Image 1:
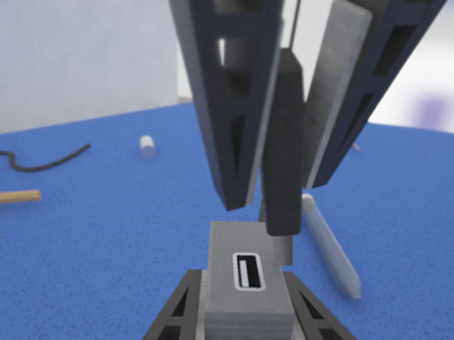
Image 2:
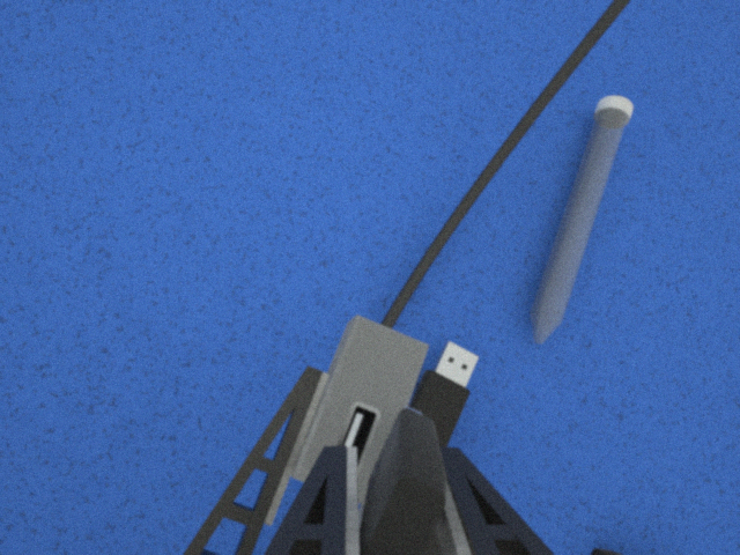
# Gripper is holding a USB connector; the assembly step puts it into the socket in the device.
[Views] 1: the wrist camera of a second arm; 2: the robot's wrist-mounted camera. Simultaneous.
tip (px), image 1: (280, 247)
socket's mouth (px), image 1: (247, 270)
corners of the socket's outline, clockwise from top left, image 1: (236, 254), (255, 255), (261, 288), (239, 287)
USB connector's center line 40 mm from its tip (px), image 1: (277, 92)
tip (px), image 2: (401, 434)
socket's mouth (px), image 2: (356, 437)
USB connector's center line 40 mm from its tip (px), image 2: (400, 518)
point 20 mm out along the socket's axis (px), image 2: (374, 448)
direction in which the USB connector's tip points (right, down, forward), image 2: [0.06, 0.01, 1.00]
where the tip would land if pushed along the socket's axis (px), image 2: (397, 432)
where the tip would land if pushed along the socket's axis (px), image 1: (278, 261)
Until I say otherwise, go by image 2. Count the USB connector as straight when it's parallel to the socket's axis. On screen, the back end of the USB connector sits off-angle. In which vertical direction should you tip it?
Up
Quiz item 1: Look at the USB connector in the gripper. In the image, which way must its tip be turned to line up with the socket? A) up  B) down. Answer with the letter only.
B
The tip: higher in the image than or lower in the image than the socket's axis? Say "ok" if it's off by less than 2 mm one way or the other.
ok
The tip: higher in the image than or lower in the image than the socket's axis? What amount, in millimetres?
higher, 0.8 mm
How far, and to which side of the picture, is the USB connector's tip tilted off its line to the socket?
14° to the right
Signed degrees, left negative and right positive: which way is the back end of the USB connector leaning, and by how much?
-14°
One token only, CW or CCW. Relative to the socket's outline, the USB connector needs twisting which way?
CCW
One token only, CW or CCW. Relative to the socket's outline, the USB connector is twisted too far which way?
CW
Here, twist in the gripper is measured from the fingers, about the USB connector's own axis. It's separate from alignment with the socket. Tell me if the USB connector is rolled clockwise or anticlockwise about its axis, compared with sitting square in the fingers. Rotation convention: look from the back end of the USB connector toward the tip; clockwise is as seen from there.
clockwise
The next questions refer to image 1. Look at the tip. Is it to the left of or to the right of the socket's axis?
right
